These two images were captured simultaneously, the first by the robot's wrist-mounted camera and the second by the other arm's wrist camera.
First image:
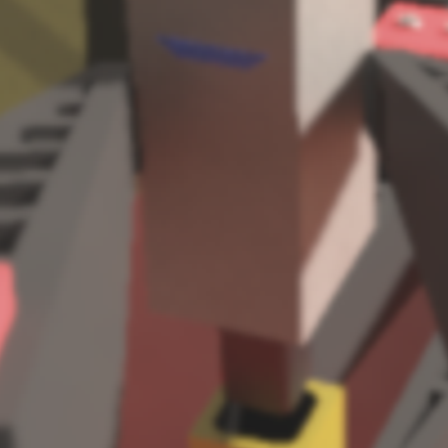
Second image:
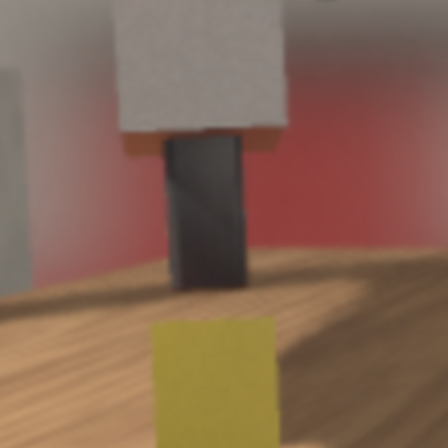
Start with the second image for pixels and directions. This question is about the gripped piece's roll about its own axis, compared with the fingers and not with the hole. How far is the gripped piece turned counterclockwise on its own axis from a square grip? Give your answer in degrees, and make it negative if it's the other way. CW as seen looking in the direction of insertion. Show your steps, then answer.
Across its tip, its midline runs from (170, 293) to (248, 289)
Square in the fingers, that would run from (174, 292) to (244, 290)
So it's rolled about 25° clockwise
Answer: -25

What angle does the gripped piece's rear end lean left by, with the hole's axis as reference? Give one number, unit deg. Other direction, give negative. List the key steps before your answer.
Tip at (209, 291)
20 mm back along its center line: (199, 90)
If it were straight, that would be at (200, 90)
The difference has a component of 1.1 px left
At about 10.0 px/mm, that's 1.1 / 10.0 = 0.1 mm
Its rear end leans asin(0.1 / 20) = 0° that way
Answer: 0
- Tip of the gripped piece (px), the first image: (267, 385)
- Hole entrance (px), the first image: (266, 411)
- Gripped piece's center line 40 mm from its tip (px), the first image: (257, 46)
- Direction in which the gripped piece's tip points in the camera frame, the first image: [0.02, 0.85, 0.53]
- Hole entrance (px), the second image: (210, 321)
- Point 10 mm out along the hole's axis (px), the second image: (206, 221)
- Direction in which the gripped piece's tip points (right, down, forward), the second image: [0.05, 0.99, 0.10]
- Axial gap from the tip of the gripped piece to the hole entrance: 3.0 mm
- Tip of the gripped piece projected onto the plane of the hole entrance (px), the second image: (210, 321)
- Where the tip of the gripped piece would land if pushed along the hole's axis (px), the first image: (268, 408)
